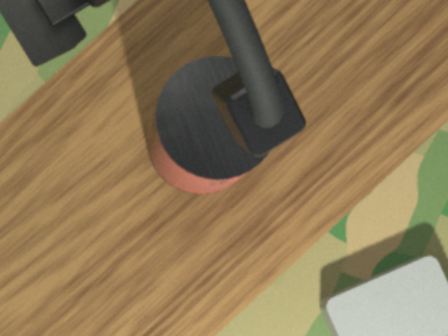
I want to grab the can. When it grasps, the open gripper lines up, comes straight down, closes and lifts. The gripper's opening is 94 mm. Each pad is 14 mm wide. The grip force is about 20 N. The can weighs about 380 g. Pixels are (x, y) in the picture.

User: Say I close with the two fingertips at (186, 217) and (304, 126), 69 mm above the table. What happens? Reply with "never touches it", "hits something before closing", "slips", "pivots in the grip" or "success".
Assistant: slips
